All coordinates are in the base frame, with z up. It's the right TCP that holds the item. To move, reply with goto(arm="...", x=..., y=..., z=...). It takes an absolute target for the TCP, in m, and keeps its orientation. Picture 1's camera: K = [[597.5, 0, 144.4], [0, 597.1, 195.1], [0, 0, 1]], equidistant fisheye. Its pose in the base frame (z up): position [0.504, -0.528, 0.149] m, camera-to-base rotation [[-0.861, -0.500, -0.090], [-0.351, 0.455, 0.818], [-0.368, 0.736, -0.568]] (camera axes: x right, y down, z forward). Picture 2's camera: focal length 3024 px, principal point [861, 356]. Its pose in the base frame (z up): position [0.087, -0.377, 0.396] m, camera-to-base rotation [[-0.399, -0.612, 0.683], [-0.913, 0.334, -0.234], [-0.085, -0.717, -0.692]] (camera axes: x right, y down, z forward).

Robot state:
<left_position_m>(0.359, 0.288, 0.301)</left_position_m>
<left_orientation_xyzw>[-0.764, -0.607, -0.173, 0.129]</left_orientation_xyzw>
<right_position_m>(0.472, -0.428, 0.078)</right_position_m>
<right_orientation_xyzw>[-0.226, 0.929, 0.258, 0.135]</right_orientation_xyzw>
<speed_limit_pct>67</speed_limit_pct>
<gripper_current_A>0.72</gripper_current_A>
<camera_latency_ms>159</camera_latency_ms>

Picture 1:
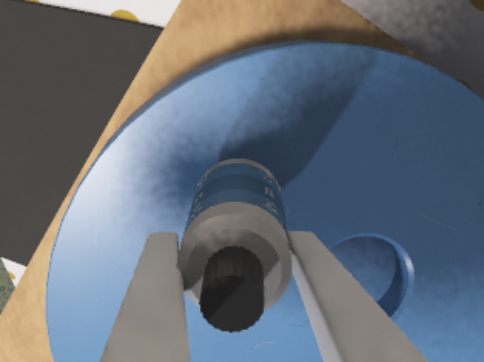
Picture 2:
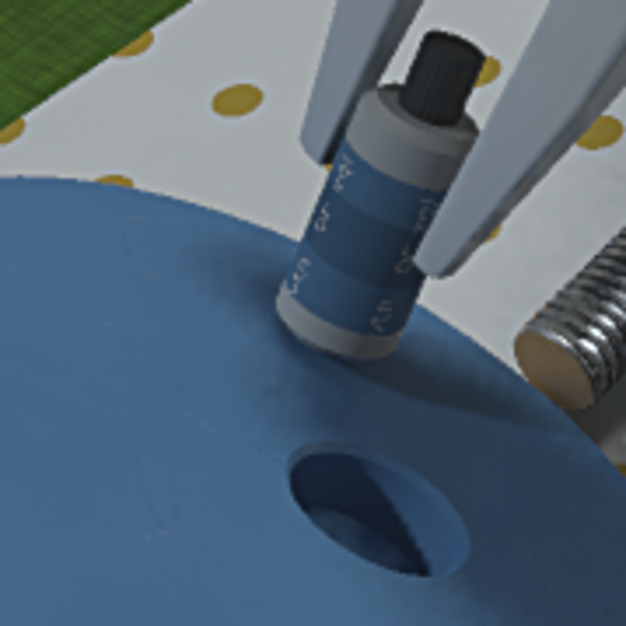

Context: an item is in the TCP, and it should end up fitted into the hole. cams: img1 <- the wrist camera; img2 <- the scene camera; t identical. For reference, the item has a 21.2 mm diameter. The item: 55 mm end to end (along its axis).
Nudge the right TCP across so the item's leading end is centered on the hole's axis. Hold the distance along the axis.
goto(arm="right", x=0.428, y=-0.425, z=0.081)
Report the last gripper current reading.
0.72 A
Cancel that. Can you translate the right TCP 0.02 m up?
goto(arm="right", x=0.472, y=-0.428, z=0.098)
